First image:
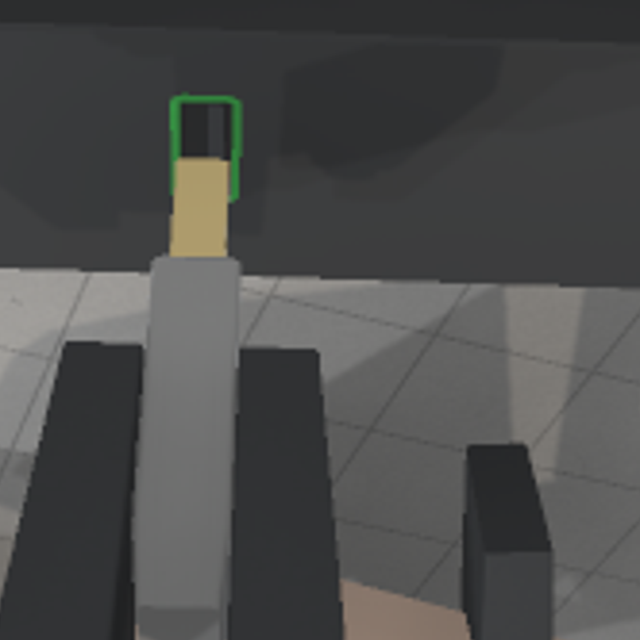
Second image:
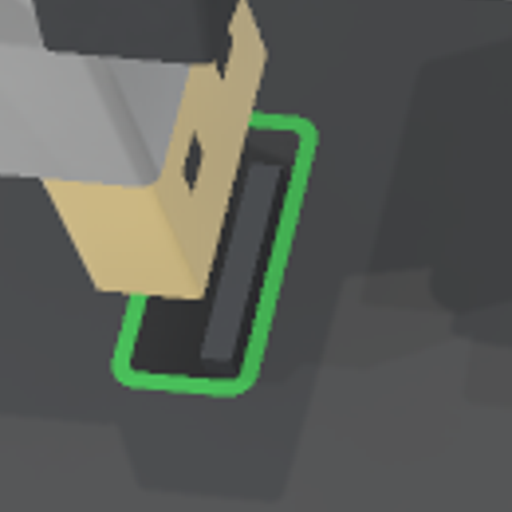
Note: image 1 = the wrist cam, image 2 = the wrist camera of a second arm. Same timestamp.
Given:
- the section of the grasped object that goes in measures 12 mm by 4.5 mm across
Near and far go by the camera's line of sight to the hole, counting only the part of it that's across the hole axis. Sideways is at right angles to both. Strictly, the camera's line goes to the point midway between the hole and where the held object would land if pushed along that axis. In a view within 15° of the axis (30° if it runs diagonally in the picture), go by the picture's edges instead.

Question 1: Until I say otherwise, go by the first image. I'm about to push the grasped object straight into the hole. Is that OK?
Yes. It's lined up and straight, so guide it straight in.
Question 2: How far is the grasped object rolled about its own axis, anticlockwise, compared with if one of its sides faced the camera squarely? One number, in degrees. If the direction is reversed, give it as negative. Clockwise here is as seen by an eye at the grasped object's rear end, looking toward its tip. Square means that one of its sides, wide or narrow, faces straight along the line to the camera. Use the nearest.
+1.9
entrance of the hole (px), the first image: [205, 149]
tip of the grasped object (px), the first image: [202, 204]
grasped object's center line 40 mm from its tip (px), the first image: [180, 614]
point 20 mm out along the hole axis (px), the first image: [195, 323]
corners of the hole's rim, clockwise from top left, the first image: [178, 100], [233, 102], [231, 196], [179, 195]
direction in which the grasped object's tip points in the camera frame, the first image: [0.01, -0.72, 0.69]
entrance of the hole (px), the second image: [216, 249]
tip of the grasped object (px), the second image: [183, 170]
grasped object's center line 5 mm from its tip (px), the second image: [156, 109]
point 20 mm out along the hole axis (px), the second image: [108, 1]
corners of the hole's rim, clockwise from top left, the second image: [195, 121], [303, 131], [239, 382], [127, 371]
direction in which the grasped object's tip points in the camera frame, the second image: [-0.01, 0.50, 0.86]
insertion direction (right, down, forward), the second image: [-0.01, 0.51, 0.86]
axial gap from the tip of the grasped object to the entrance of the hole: 7 mm
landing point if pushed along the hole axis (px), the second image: [217, 248]
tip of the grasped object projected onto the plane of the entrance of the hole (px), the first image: [205, 149]
